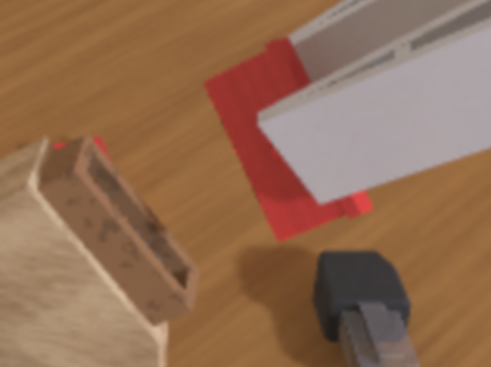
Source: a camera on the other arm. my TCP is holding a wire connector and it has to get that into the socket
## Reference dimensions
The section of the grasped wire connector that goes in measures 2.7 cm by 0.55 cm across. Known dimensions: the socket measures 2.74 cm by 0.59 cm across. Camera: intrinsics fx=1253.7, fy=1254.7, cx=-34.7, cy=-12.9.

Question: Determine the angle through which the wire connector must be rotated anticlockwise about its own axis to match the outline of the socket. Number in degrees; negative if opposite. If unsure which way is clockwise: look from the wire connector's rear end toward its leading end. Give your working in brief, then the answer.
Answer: Across its leading end, its midline runs from (209, 80) to (283, 240)
Matched to the socket, that would run from (195, 95) to (294, 220)
So it's rolled about 32° clockwise
Final answer: 32

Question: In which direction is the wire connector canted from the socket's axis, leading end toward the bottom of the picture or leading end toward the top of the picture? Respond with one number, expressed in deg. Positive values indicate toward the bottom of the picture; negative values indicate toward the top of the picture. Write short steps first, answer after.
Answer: Leading end at (245, 159)
10 mm back along its center line: (300, 133)
If it were straight, that would be at (301, 132)
The difference has a component of 1.0 px toward the bottom of the picture
At about 6.7 px/mm, that's 1.0 / 6.7 = 0.1 mm
Its rear end leans asin(0.1 / 10) = 1° that way, so its leading end points toward the top of the picture
Final answer: -1

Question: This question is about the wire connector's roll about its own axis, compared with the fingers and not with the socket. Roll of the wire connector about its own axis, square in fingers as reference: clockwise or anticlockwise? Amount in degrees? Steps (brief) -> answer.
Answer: Across its leading end, its midline runs from (209, 80) to (283, 240)
Square in the fingers, that would run from (195, 95) to (294, 220)
So it's rolled about 32° clockwise
Final answer: clockwise, 32 degrees

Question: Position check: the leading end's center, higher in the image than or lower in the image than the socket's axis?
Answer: higher

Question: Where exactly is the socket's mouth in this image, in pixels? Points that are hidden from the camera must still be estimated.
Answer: (139, 221)

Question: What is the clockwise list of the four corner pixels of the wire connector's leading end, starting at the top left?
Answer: (201, 82), (216, 79), (290, 237), (277, 243)

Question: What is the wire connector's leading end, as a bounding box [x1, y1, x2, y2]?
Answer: [201, 79, 290, 243]

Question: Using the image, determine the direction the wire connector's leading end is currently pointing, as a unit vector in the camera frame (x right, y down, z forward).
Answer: [-0.73, 0.46, 0.51]

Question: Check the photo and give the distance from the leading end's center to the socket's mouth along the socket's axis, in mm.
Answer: 22.3 mm

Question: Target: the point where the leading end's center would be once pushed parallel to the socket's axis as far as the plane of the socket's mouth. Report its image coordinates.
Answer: (131, 213)

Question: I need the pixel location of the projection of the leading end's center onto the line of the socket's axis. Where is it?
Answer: (253, 167)

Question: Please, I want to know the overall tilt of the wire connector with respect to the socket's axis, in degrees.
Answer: 2 degrees
